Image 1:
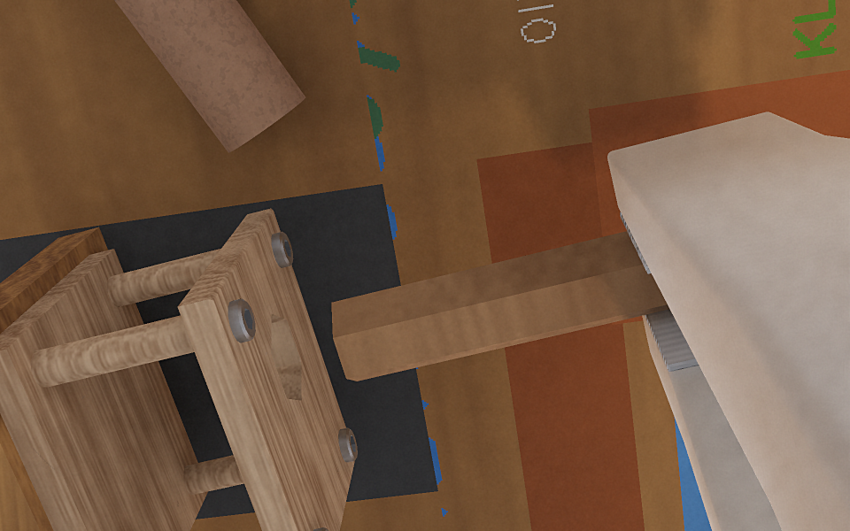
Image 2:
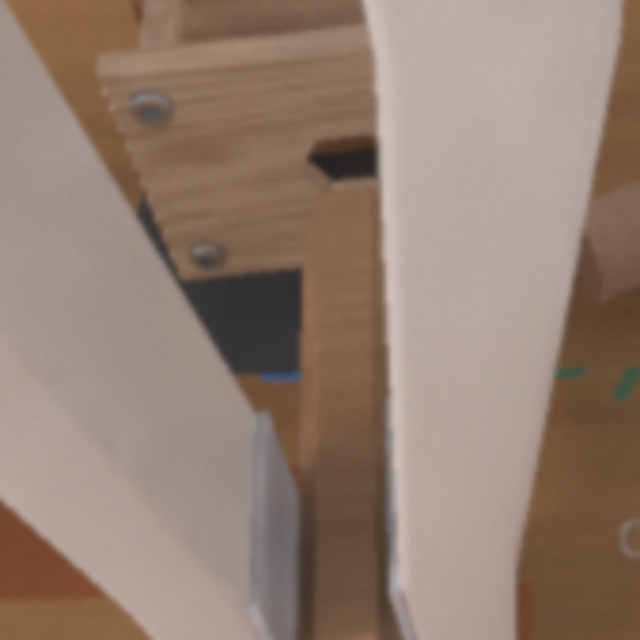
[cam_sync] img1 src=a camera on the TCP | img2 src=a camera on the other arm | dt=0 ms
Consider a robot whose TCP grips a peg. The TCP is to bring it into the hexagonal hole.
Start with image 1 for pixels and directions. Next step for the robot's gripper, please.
It's lined up and straight, so push it straight in.
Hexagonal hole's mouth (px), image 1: (286, 357)
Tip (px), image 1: (344, 342)
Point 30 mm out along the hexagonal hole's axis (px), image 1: (487, 310)
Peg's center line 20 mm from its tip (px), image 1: (478, 310)
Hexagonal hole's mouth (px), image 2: (350, 170)
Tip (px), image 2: (352, 217)
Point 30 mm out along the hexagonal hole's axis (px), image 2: (351, 342)
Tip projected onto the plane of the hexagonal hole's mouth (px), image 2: (352, 170)
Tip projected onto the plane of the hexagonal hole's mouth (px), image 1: (286, 356)
